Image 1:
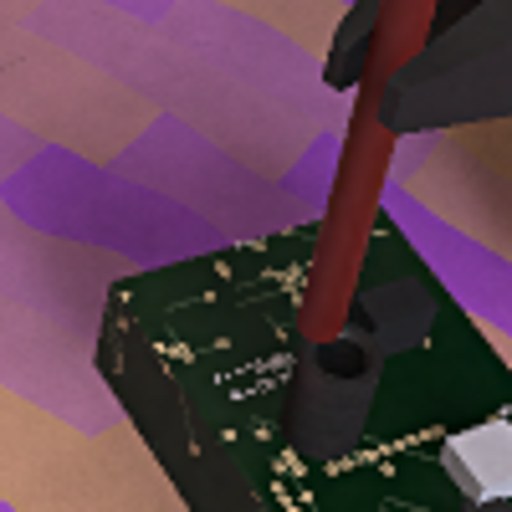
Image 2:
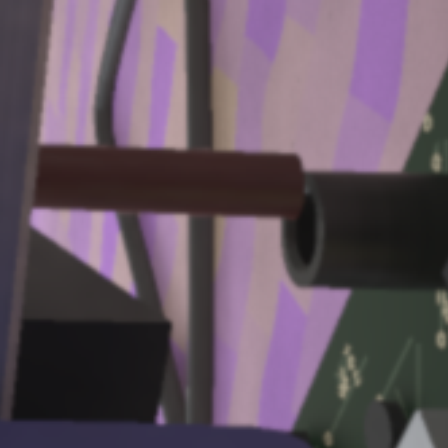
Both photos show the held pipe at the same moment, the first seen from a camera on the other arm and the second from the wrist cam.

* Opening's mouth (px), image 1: (342, 353)
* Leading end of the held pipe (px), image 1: (319, 324)
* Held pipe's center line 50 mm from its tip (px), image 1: (390, 68)
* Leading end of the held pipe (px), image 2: (293, 186)
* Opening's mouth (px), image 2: (300, 228)
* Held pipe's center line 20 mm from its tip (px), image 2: (93, 178)
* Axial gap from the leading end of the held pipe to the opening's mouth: 2 mm
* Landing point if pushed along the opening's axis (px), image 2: (309, 186)
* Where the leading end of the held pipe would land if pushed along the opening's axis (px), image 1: (316, 332)
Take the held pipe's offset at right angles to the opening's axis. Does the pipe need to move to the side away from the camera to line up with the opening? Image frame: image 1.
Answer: No
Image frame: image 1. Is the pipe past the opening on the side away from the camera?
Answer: Yes
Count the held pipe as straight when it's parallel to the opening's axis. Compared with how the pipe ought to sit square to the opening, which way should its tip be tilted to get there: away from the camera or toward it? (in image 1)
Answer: Toward it
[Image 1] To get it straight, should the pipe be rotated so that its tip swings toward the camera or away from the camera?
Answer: Toward the camera
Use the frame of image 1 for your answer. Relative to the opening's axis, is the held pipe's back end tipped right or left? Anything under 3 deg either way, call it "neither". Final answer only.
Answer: neither
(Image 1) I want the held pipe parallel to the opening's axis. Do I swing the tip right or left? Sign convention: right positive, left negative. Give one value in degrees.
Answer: -1
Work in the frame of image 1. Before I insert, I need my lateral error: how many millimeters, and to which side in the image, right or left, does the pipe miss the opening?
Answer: 4 mm, left
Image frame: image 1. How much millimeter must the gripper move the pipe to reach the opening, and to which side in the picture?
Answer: 4 mm to the right
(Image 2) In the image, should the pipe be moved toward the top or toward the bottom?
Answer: Bottom
